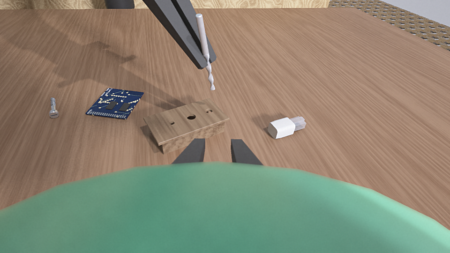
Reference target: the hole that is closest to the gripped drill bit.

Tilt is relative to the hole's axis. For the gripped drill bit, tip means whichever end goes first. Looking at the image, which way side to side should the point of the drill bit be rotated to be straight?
Left
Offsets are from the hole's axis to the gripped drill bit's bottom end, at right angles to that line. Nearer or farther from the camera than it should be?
farther
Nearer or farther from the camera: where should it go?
nearer
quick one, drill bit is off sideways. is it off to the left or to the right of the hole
to the right
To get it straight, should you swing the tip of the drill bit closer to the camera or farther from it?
closer
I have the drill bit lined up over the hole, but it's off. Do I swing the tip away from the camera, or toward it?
Toward the camera.
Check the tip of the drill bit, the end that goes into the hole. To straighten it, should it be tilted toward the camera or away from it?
Toward the camera
